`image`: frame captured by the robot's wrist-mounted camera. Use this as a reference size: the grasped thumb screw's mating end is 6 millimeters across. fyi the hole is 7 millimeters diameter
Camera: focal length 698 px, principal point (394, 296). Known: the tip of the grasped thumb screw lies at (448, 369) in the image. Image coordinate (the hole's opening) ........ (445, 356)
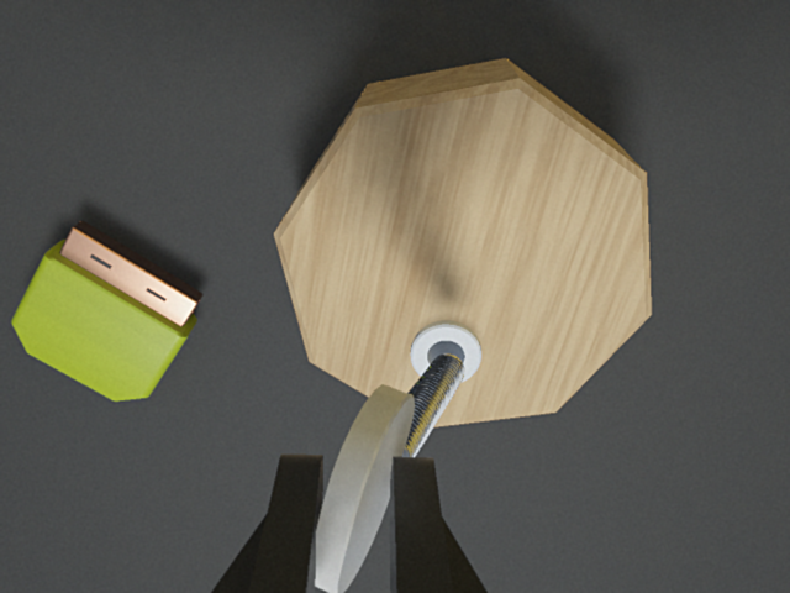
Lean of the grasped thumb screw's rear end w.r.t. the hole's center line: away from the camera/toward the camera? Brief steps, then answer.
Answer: Leading end at (448, 369)
30 mm back along its center line: (388, 454)
If it were straight, that would be at (452, 494)
The difference has a component of 32.2 px toward the camera
At about 6.18 px/mm, that's 32.2 / 6.18 = 5.2 mm
Its rear end leans asin(5.2 / 30) = 10° that way, so its leading end points away from the camera
=> toward
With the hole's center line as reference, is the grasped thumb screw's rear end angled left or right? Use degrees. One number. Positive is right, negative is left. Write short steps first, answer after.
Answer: Leading end at (448, 369)
30 mm back along its center line: (388, 454)
If it were straight, that would be at (452, 494)
The difference has a component of 62.6 px left
At about 7.82 px/mm, that's 62.6 / 7.82 = 8.0 mm
Its rear end leans asin(8.0 / 30) = 15° that way, so its leading end points right
=> -15
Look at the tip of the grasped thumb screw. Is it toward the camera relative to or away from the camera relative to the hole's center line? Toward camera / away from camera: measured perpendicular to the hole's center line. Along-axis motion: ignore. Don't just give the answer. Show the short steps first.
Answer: Leading end at (448, 369), hole at (445, 356)
Gap along the axis ≈ 11.7 mm
Pushed straight in, it lands at (447, 335)
Its miss has a component of 21.4 px toward the camera
Scale that way ≈ 4.75 px/mm
Offset = 21.4 / 4.75 = 4.5 mm
=> toward
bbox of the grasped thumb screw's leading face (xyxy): [431, 353, 465, 385]
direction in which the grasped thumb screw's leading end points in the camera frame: [0.32, -0.27, 0.91]
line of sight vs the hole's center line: 31 deg
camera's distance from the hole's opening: 13.0 cm
